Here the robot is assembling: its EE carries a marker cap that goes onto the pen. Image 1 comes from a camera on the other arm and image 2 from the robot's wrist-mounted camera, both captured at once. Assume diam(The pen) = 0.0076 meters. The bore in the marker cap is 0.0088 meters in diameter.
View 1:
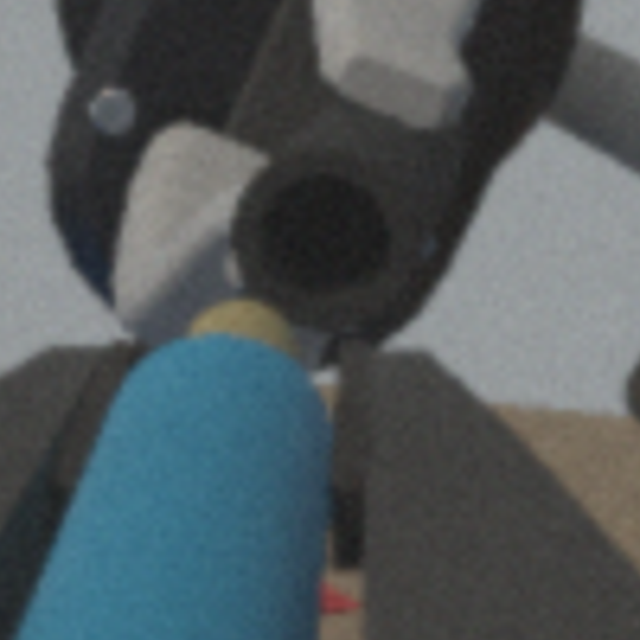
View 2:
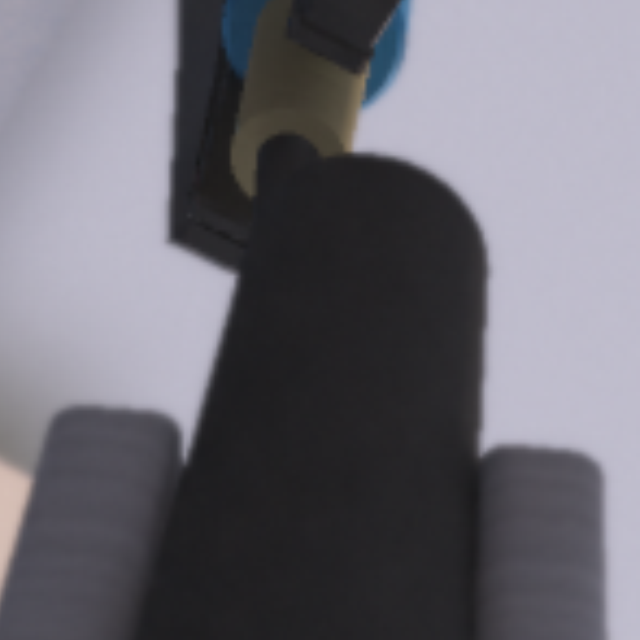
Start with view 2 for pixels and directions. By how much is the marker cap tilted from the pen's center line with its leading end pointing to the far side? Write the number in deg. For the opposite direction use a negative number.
+6

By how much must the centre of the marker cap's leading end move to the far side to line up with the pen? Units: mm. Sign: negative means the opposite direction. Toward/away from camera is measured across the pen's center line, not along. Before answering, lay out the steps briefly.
View 2: leading end at [368, 263], pen at [269, 257]
View 1: leading end at [324, 239], pen at [251, 311]
Let g be the gap along the axis, d the offset away from view 2's camera, and s the offset to the right in view 2
s ≈ 5.2 mm
In view 2 it looks -0.8 mm out along the axis: 0.55 g + 0.83 d - 0.04 s = -0.8
In view 1 it looks 3.6 mm across the axis (right is positive): -1.0 d + 0.09 s = 3.6
Solving: g = 3.7 mm, d = -3.1 mm
Answer: +3.1

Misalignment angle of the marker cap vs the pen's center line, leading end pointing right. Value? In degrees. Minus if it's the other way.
+1

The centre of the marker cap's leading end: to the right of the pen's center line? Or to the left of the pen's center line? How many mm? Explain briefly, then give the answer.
Leading end at [368, 263], pen at [269, 257]
Gap along the axis ≈ 3.6 mm
Pushed straight on, it lands at [373, 227]
Its miss has a component of 96.9 px right
Scale that way ≈ 18.73 px/mm
Offset = 96.9 / 18.73 = 5.2 mm
Answer: Right, 5.2 mm
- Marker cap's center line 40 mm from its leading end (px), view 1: [384, 156]
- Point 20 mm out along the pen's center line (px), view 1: [268, 240]
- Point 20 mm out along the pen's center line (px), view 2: [222, 491]
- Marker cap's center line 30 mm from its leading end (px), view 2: [314, 603]
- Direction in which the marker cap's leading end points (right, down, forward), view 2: [-0.01, -0.57, 0.82]
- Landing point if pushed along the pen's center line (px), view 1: [322, 252]
